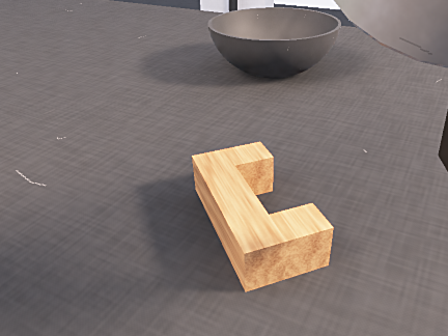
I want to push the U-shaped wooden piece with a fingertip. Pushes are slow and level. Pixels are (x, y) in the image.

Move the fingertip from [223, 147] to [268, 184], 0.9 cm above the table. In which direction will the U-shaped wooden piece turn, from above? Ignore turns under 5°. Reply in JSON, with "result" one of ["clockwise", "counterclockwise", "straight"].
{"result": "clockwise"}
